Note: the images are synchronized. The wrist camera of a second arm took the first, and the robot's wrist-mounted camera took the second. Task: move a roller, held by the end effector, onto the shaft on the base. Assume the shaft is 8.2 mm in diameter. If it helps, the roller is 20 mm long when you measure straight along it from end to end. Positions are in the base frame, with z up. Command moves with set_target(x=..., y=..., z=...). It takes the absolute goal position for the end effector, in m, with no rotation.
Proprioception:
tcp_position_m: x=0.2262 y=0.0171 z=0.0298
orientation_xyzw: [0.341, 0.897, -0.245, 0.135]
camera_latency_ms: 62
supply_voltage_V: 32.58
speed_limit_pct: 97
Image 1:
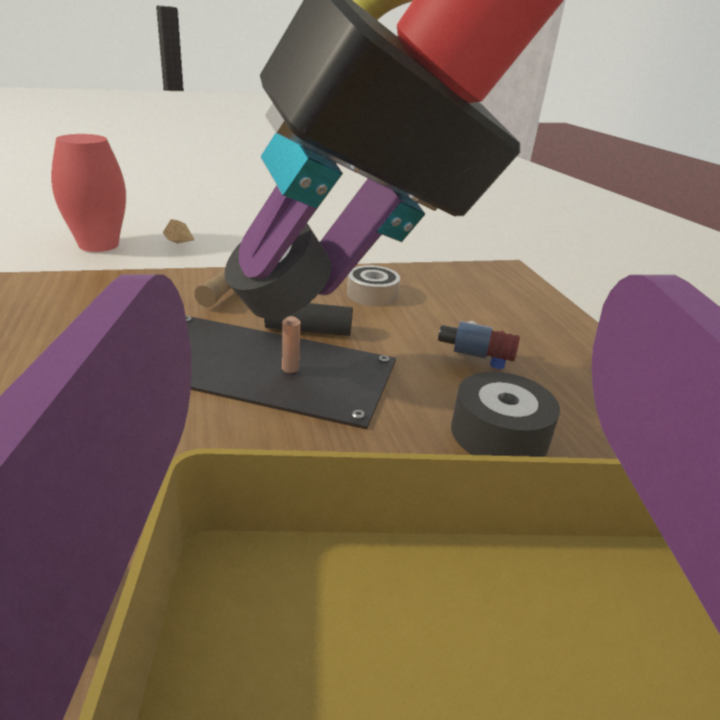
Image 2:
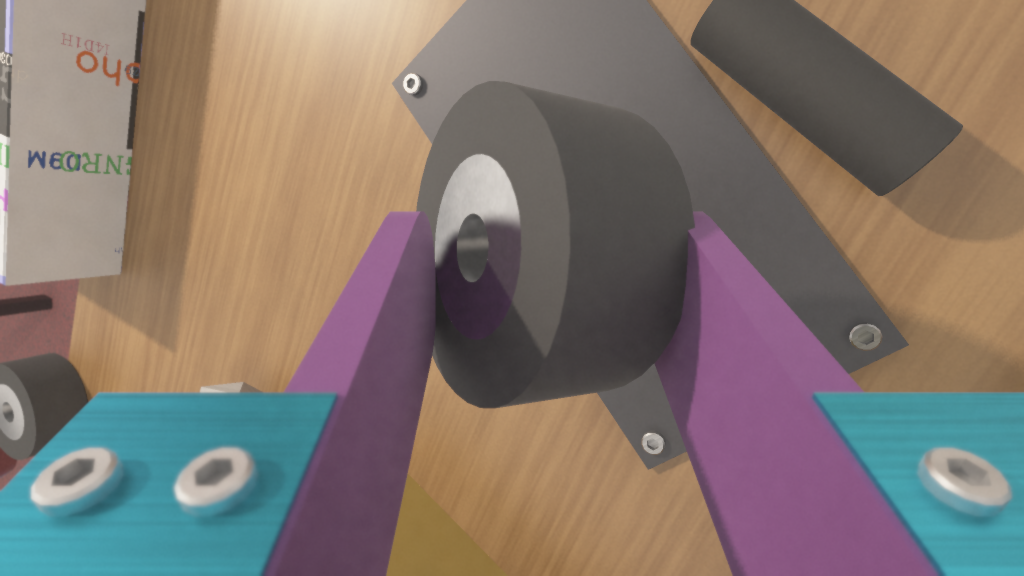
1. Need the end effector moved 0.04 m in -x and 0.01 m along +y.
set_target(x=0.1862, y=0.0271, z=0.0298)

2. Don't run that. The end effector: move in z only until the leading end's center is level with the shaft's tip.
set_target(x=0.2262, y=0.0171, z=0.0127)
